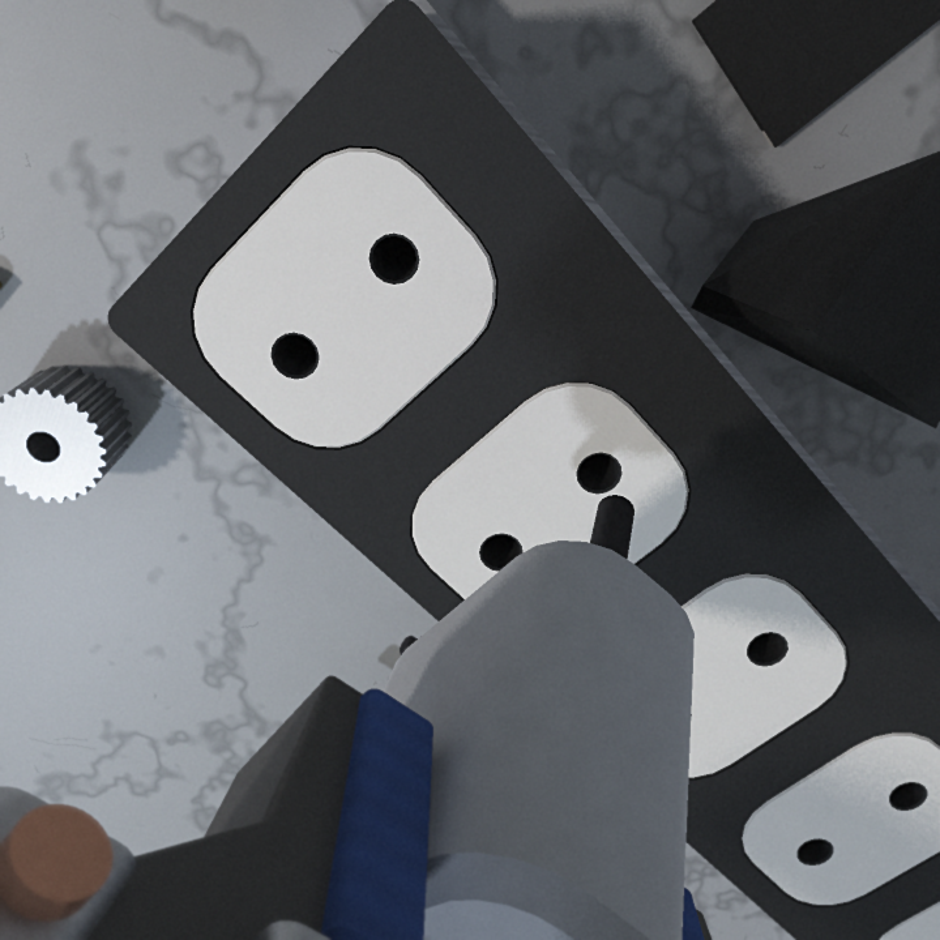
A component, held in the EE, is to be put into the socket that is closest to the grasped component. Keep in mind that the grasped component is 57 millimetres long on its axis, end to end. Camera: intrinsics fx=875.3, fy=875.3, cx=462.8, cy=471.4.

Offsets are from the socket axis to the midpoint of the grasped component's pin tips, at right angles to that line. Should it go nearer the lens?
No
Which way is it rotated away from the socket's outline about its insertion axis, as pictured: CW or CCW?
CCW
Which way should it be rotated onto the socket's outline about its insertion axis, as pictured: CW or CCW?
CW
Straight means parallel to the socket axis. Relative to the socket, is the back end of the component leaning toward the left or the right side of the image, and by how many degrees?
Toward the left side, 15.5 degrees
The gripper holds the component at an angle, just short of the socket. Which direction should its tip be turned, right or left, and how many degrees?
Left, 15.5 degrees
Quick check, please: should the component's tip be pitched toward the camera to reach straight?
No
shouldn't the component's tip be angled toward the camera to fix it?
no
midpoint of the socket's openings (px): (549, 513)
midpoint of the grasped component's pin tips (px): (562, 551)
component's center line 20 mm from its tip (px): (534, 661)
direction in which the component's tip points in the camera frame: [0.25, -0.51, 0.83]
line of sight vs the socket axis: 27.2°
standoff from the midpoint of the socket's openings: 19.4 mm
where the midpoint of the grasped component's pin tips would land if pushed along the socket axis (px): (548, 485)
